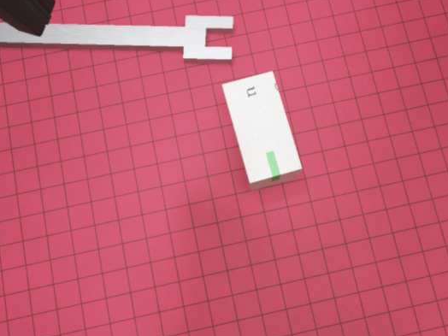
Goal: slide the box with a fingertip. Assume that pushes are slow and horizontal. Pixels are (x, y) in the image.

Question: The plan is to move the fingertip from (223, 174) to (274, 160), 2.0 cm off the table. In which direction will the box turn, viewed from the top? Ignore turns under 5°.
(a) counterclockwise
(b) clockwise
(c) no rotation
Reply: a
